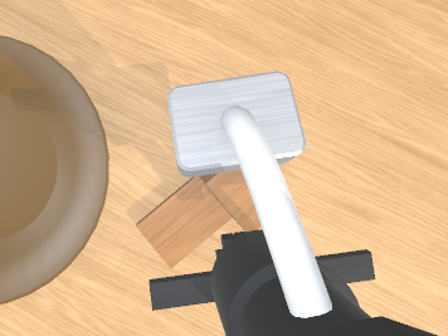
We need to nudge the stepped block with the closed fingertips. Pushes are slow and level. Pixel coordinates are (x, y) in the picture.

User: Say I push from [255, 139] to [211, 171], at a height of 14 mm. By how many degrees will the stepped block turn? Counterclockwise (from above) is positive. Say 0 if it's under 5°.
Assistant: 44
